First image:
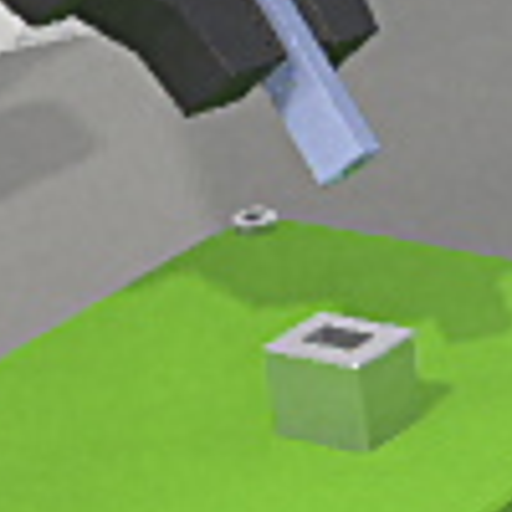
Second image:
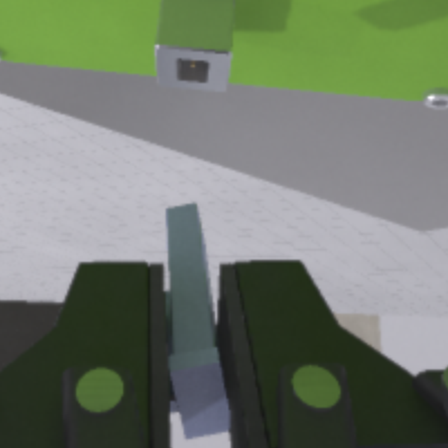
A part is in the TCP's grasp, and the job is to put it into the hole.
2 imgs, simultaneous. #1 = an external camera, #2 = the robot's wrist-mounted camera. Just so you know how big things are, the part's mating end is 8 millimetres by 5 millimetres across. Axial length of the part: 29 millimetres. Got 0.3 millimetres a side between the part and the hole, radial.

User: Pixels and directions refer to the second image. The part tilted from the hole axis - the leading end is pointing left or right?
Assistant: Left

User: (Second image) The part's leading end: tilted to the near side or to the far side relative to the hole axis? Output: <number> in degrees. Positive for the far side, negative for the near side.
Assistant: +40

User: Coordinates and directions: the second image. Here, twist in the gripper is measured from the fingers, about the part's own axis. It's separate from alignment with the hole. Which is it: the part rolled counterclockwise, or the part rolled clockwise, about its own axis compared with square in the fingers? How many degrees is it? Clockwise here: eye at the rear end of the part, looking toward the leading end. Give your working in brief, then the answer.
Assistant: Across its leading end, its midline runs from (169, 229) to (201, 223)
Square in the fingers, that would run from (169, 226) to (201, 226)
So it's rolled about 12° counterclockwise
Answer: Counterclockwise, 12 deg

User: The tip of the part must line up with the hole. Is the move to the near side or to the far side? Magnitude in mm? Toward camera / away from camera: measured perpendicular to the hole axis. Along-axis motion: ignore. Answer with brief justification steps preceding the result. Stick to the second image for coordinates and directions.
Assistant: The second image: leading end at (185, 226), hole at (192, 71)
The first image: leading end at (351, 169), hole at (337, 337)
Let g be the gap along the axis, d the offset away from the second image's camera, and s the offset to the right in the second image
s ≈ 1.2 mm
In the second image it looks 23.5 mm out along the axis: 0.91 g + 0.42 d = 23.5
In the first image it looks 4.0 mm across the axis (right is positive): 0.76 d + 0.64 s = 4.0
Solving: g = 23.9 mm, d = 4.3 mm
Answer: Near side, 4.3 mm

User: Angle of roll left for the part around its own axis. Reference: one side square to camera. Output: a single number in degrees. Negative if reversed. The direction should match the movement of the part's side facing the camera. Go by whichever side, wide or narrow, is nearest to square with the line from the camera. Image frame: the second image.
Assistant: +6
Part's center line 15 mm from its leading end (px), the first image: (293, 71)
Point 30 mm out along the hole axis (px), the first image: (315, 124)
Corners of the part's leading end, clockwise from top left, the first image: (320, 187), (363, 154), (383, 150), (340, 183)
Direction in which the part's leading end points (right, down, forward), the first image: [0.52, 0.83, -0.22]
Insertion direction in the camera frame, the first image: [0.08, 0.95, 0.31]
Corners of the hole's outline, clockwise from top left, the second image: (175, 58), (209, 61), (207, 83), (176, 80)
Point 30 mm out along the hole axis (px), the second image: (173, 262)
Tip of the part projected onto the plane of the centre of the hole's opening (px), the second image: (198, 82)
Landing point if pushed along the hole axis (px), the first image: (368, 339)
